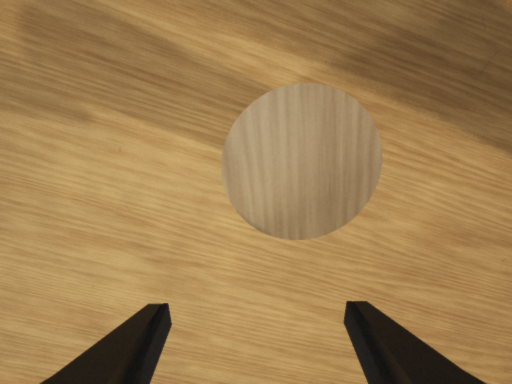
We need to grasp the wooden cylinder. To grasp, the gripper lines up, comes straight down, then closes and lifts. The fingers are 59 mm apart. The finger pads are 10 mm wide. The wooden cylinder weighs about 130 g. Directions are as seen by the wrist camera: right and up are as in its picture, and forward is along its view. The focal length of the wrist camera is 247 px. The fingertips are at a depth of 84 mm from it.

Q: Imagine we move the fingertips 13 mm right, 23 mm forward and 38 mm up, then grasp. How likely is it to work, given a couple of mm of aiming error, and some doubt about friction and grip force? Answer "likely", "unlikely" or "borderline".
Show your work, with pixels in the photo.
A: Open fingertips: (219, 200) and (356, 198)
Their height above the table: 80 mm
Way in: clear.
The fingers overlap it by 22 mm from their tips.
Width at the pads: 44 mm
Once gripped, the pads press on it about 20° from head-on.
Weight: about 130 g
Center of mass: (283, 144), 19 mm horizontally from the middle of where it's gripped
The pads can hold that.
Answer: likely
